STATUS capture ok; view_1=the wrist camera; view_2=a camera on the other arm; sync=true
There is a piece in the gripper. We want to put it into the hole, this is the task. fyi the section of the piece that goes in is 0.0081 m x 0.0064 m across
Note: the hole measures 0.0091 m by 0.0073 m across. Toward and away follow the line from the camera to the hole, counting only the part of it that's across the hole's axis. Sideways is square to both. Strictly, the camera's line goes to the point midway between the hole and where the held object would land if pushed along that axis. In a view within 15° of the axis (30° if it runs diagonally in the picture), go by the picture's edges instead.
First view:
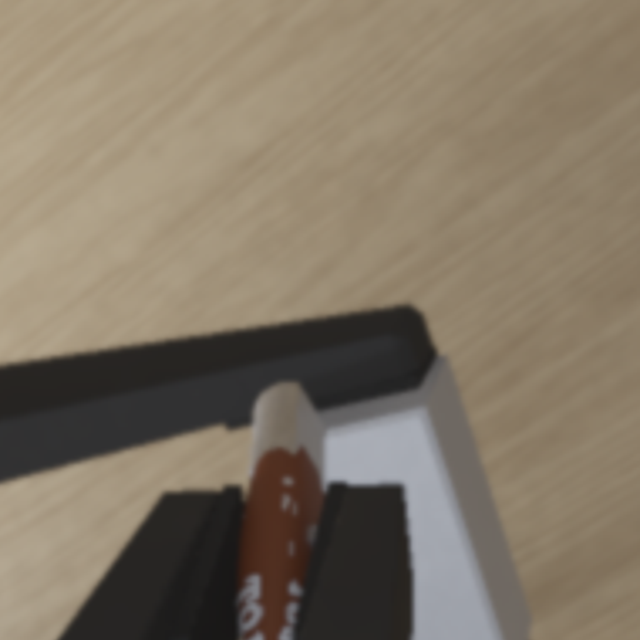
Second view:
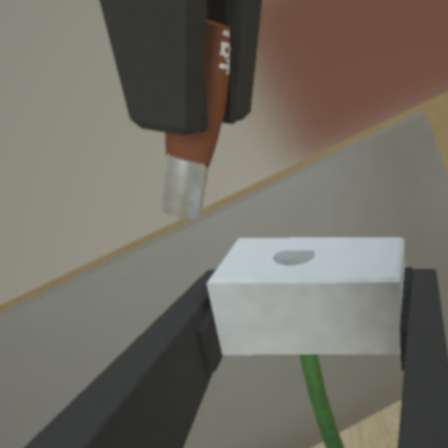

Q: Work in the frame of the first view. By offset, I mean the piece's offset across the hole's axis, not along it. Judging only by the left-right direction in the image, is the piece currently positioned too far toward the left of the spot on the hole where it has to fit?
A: Yes
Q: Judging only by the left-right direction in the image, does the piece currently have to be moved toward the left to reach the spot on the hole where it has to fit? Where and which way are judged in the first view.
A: No
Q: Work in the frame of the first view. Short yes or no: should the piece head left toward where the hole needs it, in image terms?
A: No
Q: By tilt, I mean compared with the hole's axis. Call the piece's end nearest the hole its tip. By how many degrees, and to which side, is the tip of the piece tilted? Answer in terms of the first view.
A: 16° to the left
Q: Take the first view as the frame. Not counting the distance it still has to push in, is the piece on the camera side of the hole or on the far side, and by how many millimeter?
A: On the camera side, 16.2 mm.
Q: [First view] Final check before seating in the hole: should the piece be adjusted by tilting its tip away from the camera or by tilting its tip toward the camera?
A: It should be adjusted by tilting its tip 10° away from the camera.
